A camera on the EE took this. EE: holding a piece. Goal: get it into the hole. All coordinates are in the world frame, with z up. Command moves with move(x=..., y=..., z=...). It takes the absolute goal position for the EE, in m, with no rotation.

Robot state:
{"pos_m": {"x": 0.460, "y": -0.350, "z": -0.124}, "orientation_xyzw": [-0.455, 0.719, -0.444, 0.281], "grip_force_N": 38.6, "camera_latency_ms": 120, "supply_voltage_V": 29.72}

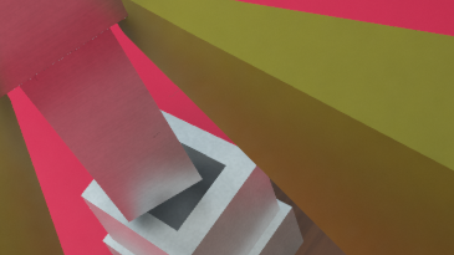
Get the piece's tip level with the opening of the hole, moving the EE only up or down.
move(x=0.460, y=-0.350, z=-0.128)
